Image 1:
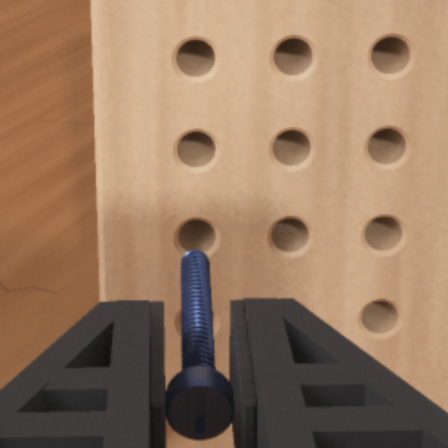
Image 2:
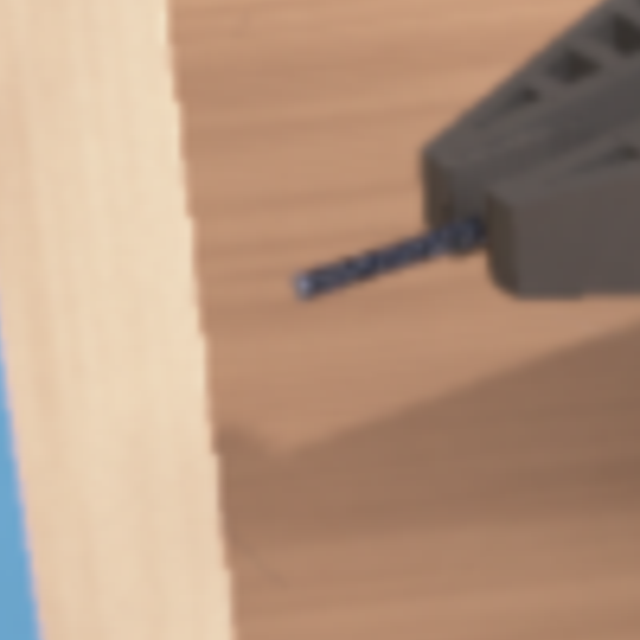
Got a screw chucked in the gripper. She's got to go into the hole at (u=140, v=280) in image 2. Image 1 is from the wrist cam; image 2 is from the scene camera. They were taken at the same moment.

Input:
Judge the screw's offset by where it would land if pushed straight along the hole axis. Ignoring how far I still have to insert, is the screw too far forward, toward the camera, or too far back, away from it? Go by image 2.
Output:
It's too far back.
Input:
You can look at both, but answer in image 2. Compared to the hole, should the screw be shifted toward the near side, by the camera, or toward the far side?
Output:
Toward the near side, 2 mm.
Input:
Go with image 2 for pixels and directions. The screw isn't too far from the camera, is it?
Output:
Yes, it is.
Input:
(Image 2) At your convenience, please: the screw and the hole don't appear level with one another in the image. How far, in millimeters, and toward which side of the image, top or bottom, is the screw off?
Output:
Toward the bottom, 5 mm
